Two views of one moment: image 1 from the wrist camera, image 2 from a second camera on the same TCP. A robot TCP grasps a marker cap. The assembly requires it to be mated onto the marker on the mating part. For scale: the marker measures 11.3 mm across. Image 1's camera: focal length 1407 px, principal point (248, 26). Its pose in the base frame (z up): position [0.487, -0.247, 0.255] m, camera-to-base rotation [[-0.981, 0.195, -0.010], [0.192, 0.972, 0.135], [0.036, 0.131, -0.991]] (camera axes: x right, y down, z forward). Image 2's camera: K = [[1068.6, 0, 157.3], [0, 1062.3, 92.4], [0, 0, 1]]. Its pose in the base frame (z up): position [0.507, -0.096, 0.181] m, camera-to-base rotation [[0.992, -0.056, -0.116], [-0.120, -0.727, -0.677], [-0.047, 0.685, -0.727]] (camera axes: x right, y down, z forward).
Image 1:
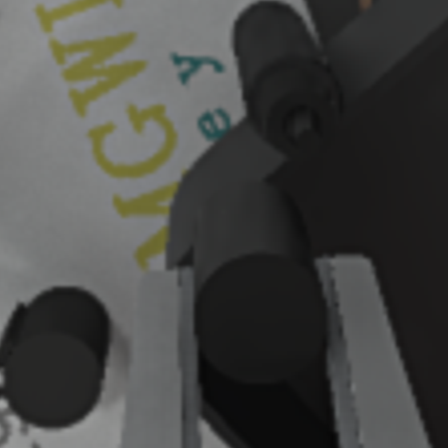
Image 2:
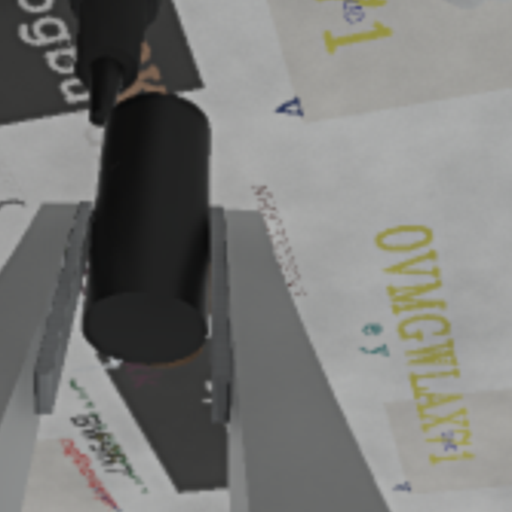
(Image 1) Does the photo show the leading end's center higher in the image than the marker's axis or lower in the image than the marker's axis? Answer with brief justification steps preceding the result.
Leading end at (249, 234), marker at (308, 141)
Gap along the axis ≈ 10.7 mm
Pushed straight on, it lands at (246, 212)
Its miss has a component of 70.6 px toward the bottom of the picture
Scale that way ≈ 7.22 px/mm
Offset = 70.6 / 7.22 = 9.8 mm
Answer: lower

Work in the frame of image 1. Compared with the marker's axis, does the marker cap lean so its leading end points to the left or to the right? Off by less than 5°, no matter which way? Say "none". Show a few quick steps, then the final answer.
Leading end at (249, 234)
30 mm back along its center line: (260, 312)
If it were straight, that would be at (260, 312)
The difference has a component of 0.0 px to the left
At about 9.33 px/mm, that's 0.0 / 9.33 = 0.0 mm
Its rear end leans asin(0.0 / 30) = 0° that way
Answer: none
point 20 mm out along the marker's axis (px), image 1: (321, 176)
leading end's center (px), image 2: (157, 129)
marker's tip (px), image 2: (100, 119)
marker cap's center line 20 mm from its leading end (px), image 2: (149, 245)
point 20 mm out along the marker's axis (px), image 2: (87, 222)
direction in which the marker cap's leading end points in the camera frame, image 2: [0.05, -0.68, 0.73]
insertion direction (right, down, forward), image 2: [0.05, -0.68, 0.73]
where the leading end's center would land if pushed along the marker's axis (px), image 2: (161, 75)

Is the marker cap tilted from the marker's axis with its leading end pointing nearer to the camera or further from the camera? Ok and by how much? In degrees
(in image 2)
0°
